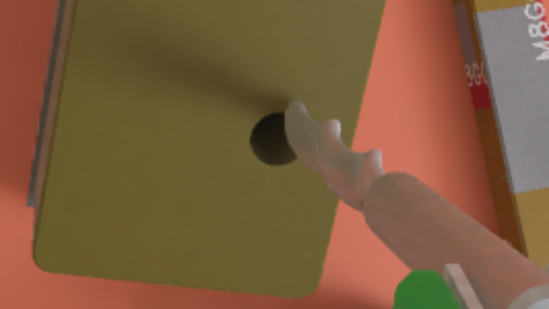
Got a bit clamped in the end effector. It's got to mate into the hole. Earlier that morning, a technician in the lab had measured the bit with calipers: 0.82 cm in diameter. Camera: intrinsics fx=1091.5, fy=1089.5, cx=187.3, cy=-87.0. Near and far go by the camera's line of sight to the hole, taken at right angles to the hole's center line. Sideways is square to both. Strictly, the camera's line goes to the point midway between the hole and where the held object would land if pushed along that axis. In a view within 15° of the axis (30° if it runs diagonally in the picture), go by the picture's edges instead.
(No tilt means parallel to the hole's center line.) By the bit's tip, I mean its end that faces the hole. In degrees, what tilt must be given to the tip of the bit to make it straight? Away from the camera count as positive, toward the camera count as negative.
-12°
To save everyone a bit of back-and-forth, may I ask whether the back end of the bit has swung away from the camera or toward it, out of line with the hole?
Toward
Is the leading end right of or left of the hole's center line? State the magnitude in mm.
right, 4.1 mm
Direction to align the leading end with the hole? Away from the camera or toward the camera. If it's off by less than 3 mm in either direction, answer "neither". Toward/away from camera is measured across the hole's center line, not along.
neither
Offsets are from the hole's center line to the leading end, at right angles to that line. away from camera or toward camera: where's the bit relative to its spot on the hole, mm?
toward camera, 1.7 mm
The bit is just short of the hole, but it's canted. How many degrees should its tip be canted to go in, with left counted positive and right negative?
-7°
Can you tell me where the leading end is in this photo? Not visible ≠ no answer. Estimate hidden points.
(298, 122)
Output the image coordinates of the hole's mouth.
(278, 139)
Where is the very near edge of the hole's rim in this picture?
(267, 114)
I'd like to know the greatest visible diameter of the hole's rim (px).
59 px
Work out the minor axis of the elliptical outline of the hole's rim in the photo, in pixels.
53 px
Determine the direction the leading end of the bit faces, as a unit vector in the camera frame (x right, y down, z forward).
[-0.13, 0.00, 0.99]
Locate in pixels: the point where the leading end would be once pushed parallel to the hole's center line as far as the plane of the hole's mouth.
(297, 120)
